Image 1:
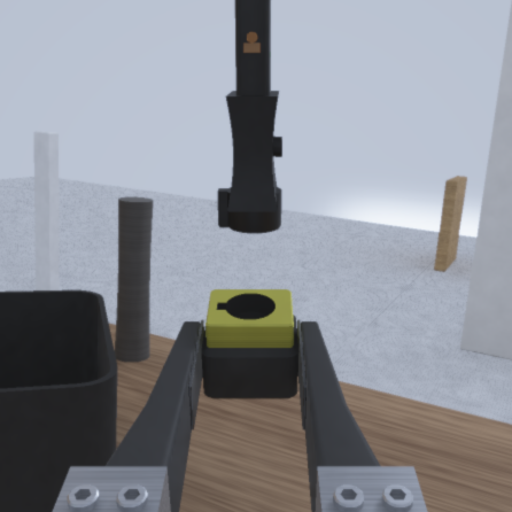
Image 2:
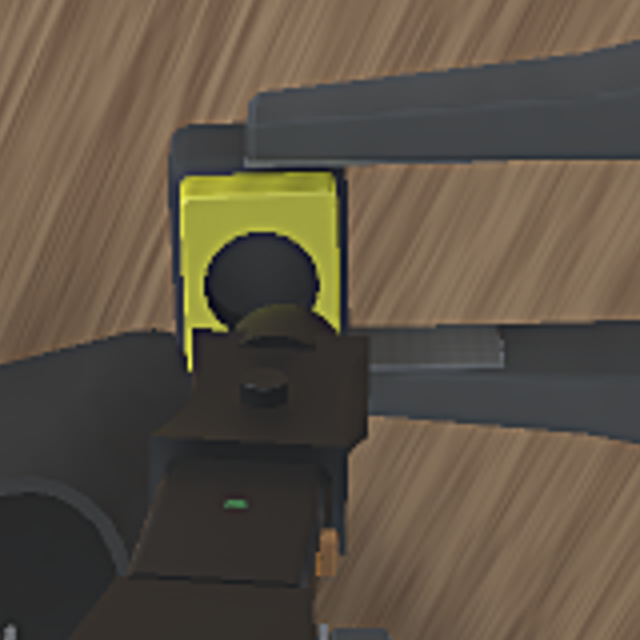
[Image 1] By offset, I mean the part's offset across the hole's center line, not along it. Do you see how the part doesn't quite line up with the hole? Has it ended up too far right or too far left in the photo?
It's ended up too far right.
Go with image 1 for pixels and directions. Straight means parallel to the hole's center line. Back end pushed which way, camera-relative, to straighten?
Toward the camera.
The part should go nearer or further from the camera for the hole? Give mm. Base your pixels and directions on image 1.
Further, 2 mm.
